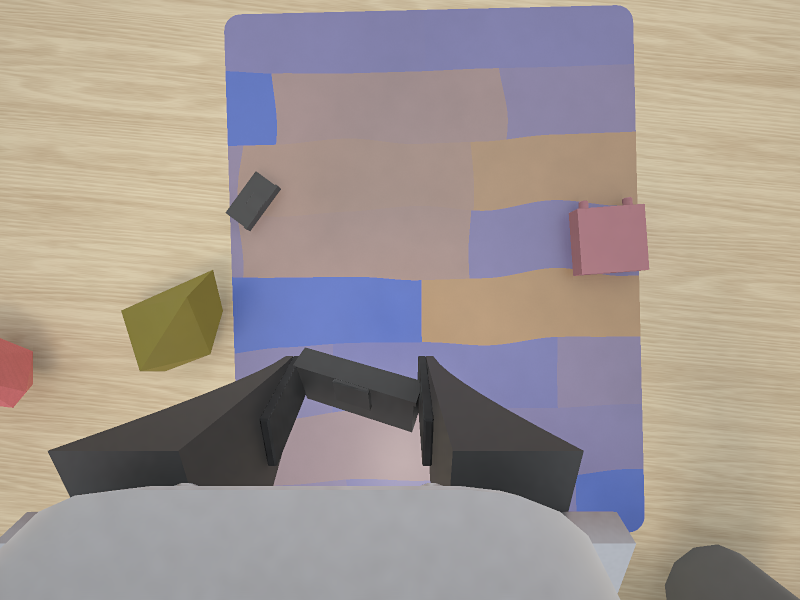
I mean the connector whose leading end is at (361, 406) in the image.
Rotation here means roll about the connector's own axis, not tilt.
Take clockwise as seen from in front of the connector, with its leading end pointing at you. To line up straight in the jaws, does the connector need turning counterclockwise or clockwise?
Clockwise
